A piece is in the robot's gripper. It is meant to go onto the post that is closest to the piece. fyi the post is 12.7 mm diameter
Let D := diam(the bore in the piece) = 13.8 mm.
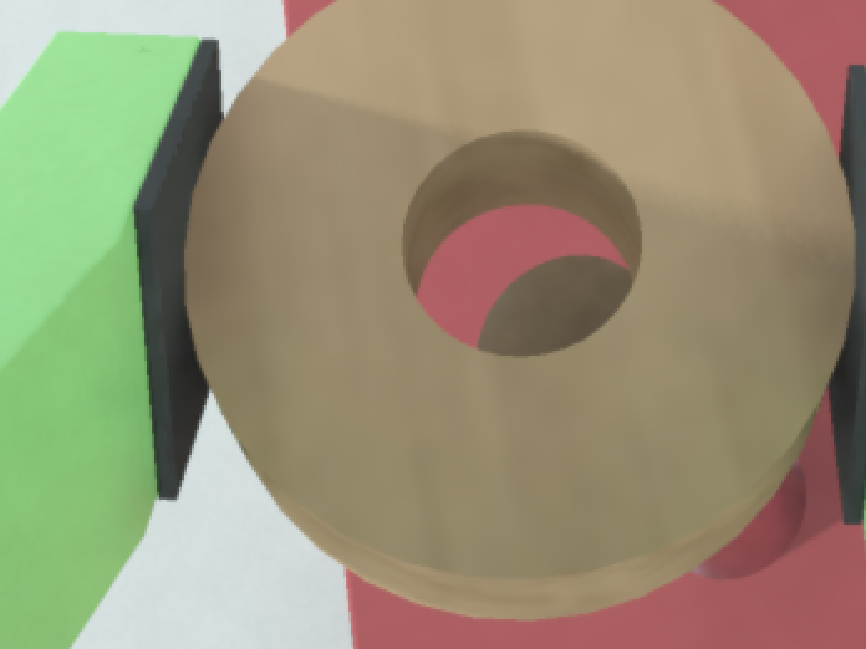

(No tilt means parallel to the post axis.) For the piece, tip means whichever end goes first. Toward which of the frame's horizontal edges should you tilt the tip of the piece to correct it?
Toward the bottom edge
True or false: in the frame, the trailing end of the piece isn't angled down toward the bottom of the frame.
False
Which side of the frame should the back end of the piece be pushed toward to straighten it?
Left
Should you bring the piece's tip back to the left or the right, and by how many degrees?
The right, 20°
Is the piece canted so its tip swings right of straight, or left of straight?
Left
